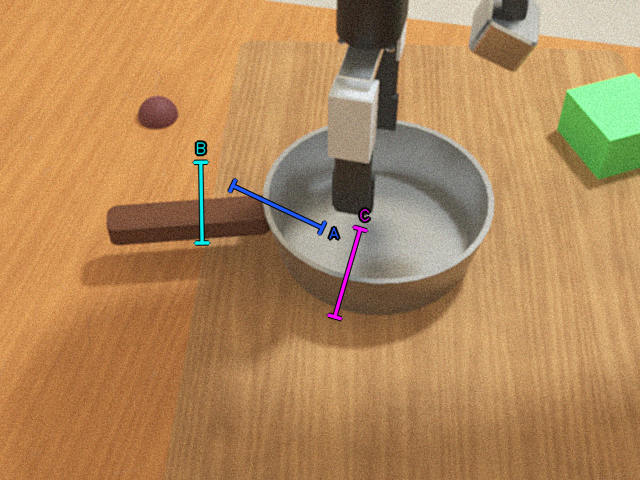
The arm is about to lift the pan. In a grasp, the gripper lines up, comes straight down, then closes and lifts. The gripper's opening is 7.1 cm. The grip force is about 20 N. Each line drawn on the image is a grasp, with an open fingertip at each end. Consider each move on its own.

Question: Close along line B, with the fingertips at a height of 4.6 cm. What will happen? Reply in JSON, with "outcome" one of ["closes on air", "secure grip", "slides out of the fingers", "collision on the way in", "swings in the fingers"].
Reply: {"outcome": "closes on air"}

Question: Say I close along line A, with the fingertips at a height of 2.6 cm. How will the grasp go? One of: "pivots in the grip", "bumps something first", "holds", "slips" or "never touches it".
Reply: pivots in the grip
